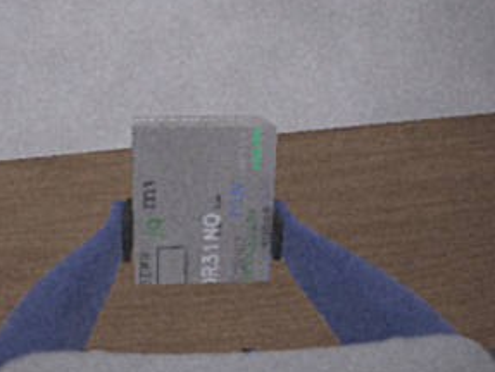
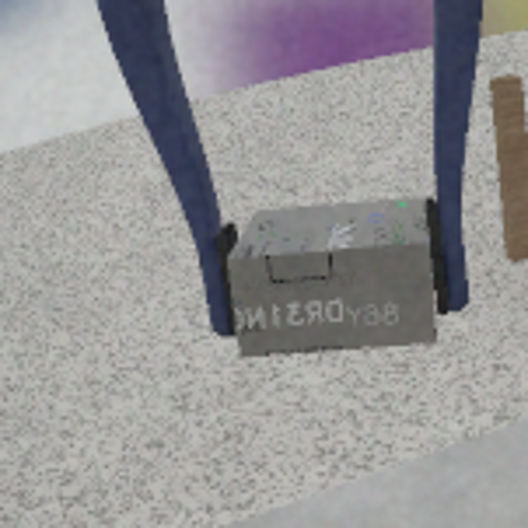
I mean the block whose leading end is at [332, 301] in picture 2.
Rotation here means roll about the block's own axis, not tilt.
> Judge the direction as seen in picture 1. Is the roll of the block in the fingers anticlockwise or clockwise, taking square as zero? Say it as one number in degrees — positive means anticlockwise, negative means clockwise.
2
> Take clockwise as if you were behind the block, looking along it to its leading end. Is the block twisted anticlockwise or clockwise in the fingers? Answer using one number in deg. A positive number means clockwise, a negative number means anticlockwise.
-2
